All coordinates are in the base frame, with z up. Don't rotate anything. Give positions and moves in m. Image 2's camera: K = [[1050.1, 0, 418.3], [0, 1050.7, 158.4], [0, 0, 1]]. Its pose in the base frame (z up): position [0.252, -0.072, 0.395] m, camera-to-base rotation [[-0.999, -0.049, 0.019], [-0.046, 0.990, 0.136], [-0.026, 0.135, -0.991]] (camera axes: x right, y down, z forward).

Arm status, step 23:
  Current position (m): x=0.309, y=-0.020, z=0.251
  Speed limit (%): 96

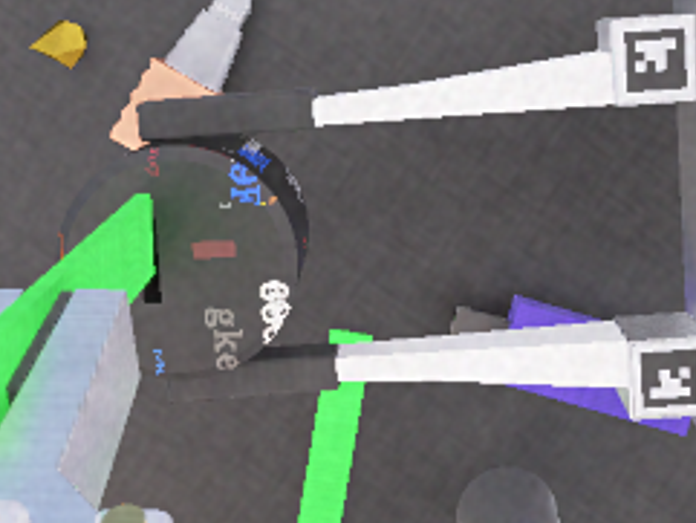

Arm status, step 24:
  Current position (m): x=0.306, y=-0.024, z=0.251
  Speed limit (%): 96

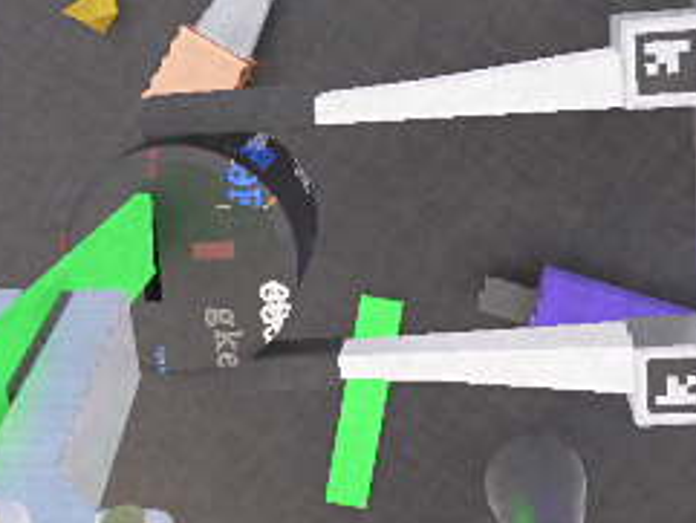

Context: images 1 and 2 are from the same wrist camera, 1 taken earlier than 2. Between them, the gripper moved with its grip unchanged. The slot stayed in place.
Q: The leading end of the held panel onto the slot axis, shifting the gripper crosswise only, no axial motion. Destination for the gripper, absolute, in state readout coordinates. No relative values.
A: x=0.305, y=-0.018, z=0.251
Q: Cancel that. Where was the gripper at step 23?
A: x=0.309, y=-0.020, z=0.251
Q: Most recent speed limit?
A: 96%
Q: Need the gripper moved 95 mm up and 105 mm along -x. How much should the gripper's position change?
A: x=-0.105, y=0.000, z=0.095
